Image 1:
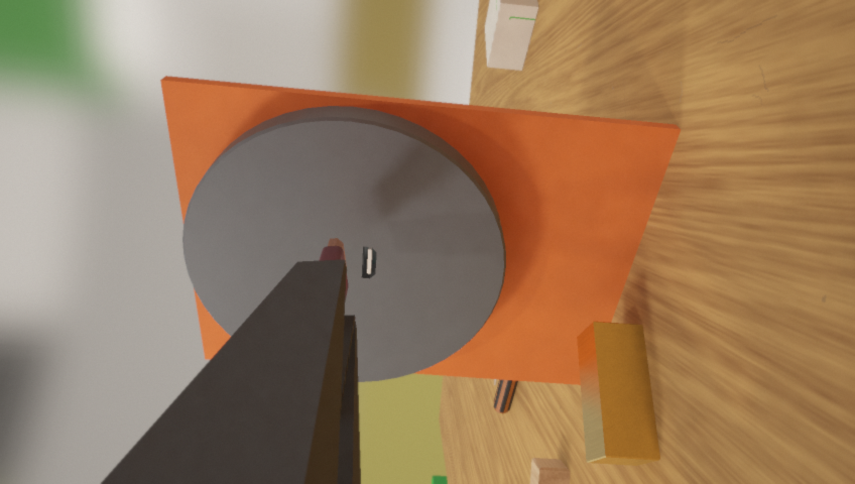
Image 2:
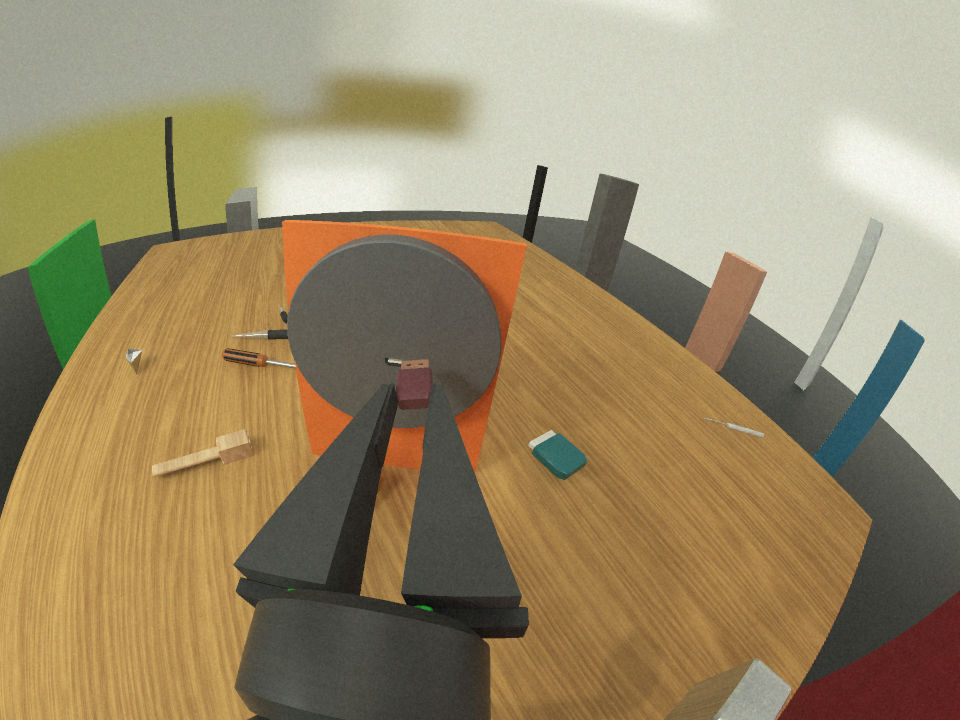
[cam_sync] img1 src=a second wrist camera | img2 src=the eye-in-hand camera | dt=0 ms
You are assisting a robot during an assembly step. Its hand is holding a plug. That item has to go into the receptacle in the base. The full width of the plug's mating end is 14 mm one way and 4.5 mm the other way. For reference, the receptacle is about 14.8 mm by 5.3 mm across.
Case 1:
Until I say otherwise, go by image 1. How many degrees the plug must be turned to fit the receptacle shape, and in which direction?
9° clockwise
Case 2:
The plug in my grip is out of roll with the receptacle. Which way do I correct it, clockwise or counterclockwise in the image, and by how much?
Clockwise, by 9°.
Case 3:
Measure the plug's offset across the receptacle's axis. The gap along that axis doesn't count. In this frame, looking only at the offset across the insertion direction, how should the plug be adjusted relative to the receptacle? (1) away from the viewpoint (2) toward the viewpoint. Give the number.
1
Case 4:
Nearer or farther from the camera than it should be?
nearer
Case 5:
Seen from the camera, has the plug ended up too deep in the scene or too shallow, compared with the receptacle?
Too shallow
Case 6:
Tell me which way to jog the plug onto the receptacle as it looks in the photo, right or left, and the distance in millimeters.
Right, 11.4 millimeters
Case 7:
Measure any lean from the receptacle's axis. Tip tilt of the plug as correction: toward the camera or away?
As correction, the tip should be tilted 6° toward the camera.
